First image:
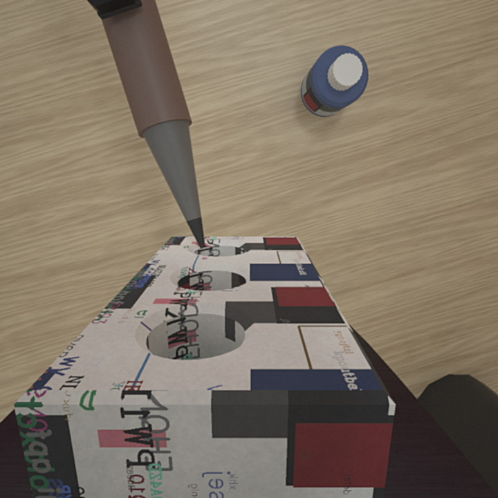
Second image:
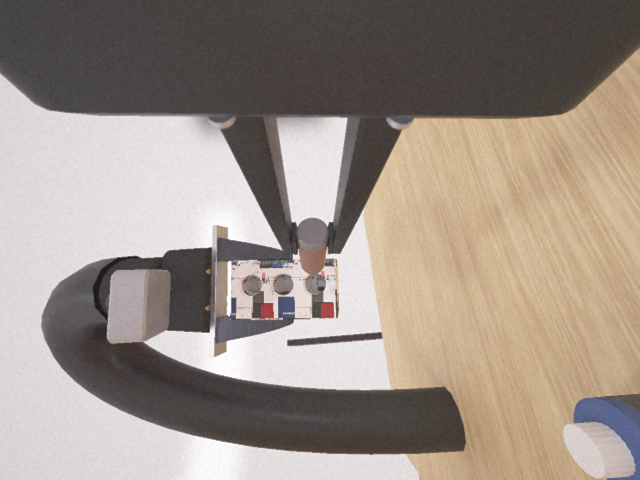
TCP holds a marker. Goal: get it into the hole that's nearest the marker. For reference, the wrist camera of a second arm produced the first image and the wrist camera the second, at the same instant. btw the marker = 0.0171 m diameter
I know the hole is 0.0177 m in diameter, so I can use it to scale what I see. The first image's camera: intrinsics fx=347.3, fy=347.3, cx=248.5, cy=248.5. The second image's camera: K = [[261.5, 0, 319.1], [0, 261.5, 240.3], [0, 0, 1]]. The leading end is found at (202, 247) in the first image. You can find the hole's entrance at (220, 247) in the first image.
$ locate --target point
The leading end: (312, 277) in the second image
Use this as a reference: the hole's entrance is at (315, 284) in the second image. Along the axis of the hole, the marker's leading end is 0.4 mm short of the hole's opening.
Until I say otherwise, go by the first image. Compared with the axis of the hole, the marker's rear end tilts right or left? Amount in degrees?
Left, 15°

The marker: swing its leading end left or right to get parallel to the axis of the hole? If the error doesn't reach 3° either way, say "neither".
Left

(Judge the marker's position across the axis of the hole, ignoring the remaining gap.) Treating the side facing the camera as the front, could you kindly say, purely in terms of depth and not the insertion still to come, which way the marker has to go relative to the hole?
Toward the back

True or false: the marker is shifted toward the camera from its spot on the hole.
True

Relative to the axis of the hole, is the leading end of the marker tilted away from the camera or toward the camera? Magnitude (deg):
Toward, 10°

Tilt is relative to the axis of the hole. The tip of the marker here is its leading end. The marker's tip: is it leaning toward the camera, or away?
toward

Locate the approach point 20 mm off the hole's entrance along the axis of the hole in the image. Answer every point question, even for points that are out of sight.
(219, 186)

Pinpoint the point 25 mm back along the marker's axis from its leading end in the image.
(179, 173)

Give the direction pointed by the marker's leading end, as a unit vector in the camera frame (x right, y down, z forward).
[0.28, 0.95, 0.12]

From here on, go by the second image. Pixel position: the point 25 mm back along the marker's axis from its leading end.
(312, 268)

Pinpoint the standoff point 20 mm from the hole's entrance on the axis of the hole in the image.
(312, 285)

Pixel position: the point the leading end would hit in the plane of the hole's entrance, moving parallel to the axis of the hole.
(312, 277)

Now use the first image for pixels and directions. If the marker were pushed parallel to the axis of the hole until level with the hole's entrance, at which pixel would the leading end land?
(202, 249)
